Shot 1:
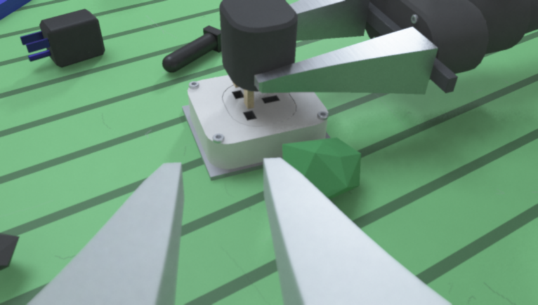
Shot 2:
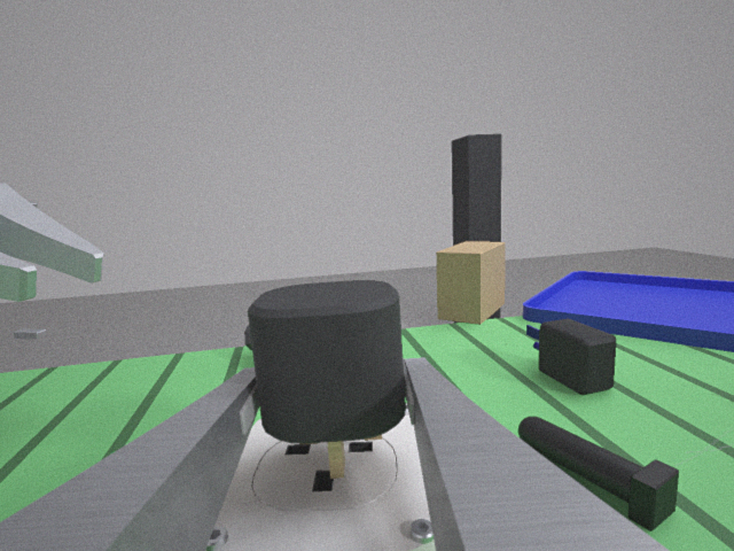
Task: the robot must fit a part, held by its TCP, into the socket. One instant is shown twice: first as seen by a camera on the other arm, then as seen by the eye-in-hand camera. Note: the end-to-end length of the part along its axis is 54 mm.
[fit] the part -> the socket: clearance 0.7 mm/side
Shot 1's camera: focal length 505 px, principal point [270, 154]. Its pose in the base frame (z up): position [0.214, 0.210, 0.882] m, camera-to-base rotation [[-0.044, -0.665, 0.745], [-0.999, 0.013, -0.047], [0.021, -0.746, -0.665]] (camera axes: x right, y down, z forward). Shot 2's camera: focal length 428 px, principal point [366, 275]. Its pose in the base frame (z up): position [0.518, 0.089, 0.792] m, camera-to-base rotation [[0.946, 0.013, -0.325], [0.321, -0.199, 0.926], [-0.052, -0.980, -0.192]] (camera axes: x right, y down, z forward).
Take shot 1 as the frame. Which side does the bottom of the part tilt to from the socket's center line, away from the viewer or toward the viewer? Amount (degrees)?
1 degree away
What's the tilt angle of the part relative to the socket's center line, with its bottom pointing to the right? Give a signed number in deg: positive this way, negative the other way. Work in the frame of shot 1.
0
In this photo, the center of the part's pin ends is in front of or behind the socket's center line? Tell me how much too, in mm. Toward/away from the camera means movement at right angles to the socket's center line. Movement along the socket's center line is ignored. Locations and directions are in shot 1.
5 mm behind
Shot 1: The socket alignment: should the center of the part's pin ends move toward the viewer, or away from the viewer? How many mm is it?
5 mm toward
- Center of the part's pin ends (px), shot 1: [257, 92]
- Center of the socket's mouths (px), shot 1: [258, 101]
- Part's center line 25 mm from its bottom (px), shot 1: [257, 55]
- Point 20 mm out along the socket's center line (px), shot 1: [259, 73]
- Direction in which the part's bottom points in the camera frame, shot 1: [-0.02, 0.73, 0.68]
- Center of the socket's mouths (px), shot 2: [326, 465]
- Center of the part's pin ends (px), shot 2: [339, 456]
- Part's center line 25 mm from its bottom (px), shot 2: [333, 384]
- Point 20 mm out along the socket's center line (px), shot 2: [321, 409]
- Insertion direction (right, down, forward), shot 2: [0.05, 0.98, 0.19]
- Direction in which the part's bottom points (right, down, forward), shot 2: [0.07, 0.98, 0.18]
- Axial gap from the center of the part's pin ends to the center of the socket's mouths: 4 mm
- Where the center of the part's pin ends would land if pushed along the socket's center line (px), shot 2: [340, 466]
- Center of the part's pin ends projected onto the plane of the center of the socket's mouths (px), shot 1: [257, 97]
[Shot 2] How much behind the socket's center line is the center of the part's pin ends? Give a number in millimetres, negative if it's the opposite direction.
-2
